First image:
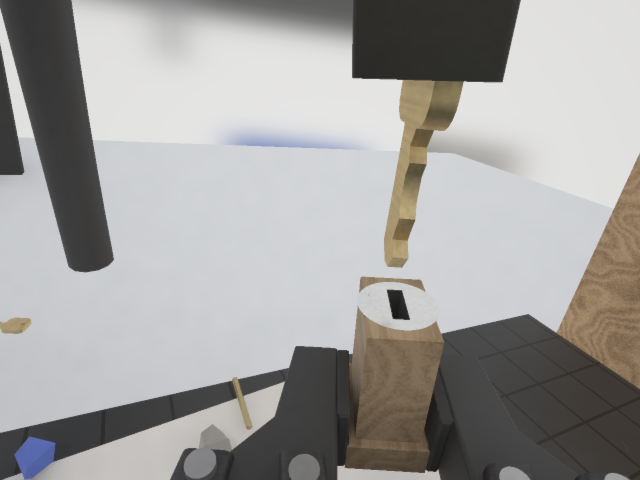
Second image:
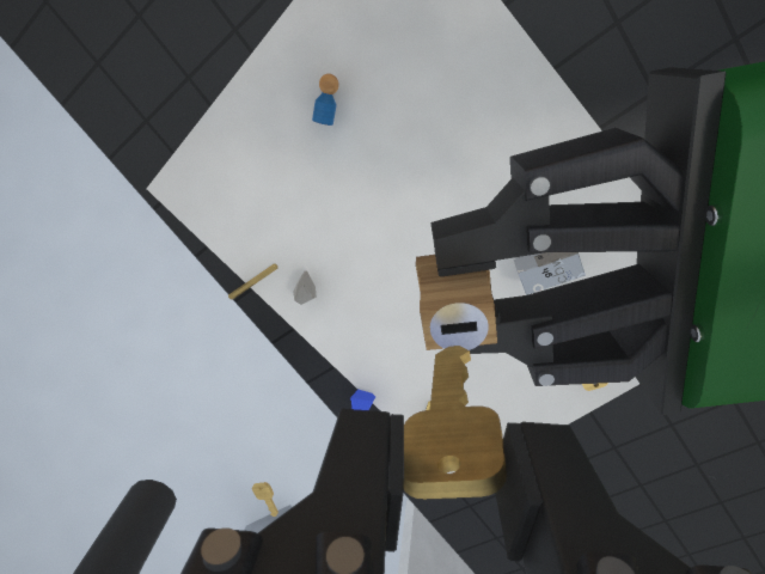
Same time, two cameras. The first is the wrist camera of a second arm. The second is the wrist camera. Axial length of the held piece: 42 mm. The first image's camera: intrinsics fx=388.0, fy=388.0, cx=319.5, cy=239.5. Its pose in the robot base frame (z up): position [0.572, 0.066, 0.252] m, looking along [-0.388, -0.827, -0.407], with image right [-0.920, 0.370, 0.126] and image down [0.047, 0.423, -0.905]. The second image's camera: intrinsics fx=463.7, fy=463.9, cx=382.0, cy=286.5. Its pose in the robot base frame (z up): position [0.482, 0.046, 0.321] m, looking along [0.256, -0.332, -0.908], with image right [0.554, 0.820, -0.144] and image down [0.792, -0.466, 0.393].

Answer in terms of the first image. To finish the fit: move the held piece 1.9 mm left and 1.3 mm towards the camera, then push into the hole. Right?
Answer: No. That move goes the wrong way. Tilt the held piece's tail end 3° left and 4° towards the camera, pivoting on its leading end. Roll it 3° clockwise, as seen from its tail end. Move the held piece 1.9 mm right and 1.3 mm towards the camera. Then push it straight in.
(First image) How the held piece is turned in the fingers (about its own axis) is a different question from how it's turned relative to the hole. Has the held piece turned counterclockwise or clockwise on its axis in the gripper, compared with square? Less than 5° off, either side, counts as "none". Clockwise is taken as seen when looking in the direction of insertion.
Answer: counterclockwise
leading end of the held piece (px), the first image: (393, 263)
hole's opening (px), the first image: (397, 304)
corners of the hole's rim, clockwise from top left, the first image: (386, 289), (402, 290), (410, 320), (392, 319)
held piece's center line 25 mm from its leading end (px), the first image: (421, 118)
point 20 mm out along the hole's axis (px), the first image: (413, 201)
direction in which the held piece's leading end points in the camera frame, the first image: [-0.10, 0.91, 0.39]
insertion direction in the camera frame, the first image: [-0.04, 0.90, 0.44]
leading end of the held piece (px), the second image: (454, 350)
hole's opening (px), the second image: (458, 328)
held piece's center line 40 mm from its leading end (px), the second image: (450, 478)
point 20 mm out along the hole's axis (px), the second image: (463, 377)
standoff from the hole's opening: 7.5 mm
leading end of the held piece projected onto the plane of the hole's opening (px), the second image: (453, 333)
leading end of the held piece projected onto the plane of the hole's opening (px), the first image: (388, 298)
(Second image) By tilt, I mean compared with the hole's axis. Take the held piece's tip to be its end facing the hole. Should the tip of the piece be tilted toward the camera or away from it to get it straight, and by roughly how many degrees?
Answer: Toward the camera, 3°
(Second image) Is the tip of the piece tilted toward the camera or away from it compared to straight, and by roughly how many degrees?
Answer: Away from the camera, 3°
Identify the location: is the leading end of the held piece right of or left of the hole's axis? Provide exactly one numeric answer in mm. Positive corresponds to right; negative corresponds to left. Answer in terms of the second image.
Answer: -1.6
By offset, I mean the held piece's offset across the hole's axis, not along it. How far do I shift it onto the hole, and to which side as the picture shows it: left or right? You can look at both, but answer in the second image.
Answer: 1.6 mm to the right
